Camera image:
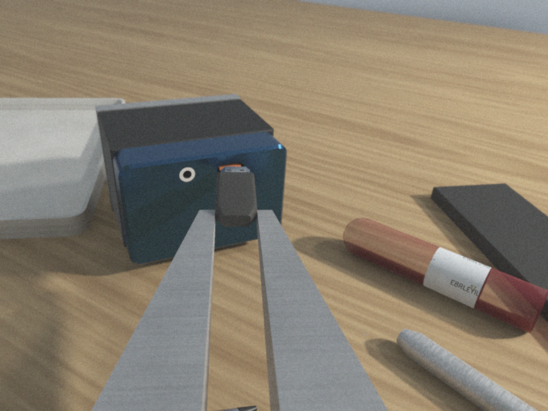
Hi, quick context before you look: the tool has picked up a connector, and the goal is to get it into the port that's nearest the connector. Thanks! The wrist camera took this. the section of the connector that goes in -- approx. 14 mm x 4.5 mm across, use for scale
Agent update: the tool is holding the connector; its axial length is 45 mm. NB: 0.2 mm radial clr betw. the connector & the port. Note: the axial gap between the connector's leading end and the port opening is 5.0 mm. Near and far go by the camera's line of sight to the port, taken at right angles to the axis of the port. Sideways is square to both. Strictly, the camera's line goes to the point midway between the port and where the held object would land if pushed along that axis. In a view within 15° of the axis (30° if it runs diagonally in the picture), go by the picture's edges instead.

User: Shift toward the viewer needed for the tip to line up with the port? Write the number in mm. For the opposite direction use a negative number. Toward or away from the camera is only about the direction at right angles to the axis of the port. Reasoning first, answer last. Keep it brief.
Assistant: Tip at (235, 170), port at (230, 168)
Gap along the axis ≈ 5.0 mm
Pushed straight in, it lands at (231, 166)
Its miss has a component of 1.0 px toward the viewer
Scale that way ≈ 1.71 px/mm
Offset = 1.0 / 1.71 = 0.6 mm
Final answer: -0.6

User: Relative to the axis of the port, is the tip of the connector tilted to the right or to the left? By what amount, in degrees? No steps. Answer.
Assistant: Right, 16 degrees

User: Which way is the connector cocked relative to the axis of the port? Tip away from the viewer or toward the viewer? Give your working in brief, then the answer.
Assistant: Tip at (235, 170)
30 mm back along its center line: (236, 202)
If it were straight, that would be at (259, 200)
The difference has a component of 10.7 px toward the viewer
At about 1.84 px/mm, that's 10.7 / 1.84 = 5.8 mm
Its rear end leans asin(5.8 / 30) = 11° that way, so its tip points away from the viewer
Final answer: Away

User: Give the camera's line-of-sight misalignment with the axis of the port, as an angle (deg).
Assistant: 33 degrees

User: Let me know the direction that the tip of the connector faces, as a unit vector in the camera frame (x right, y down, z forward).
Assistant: [-0.08, -0.52, 0.85]
